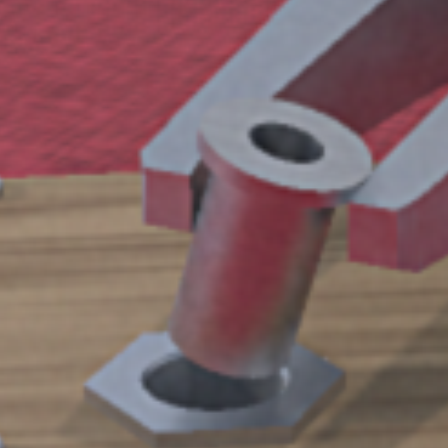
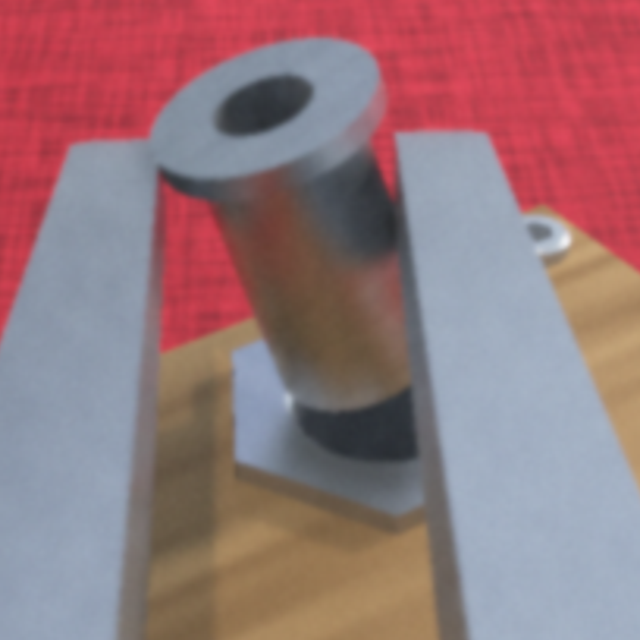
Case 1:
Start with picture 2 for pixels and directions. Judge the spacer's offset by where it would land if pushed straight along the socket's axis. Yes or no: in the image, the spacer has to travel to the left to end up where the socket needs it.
No
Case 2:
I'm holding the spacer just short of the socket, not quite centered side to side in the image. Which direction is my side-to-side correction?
Rightward.
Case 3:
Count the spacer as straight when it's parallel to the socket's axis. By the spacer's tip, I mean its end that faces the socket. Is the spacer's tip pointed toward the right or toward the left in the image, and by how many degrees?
Toward the right, 17°
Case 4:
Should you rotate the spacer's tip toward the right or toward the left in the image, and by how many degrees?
Toward the left, 17°
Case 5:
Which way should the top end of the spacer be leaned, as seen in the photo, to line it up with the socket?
Right
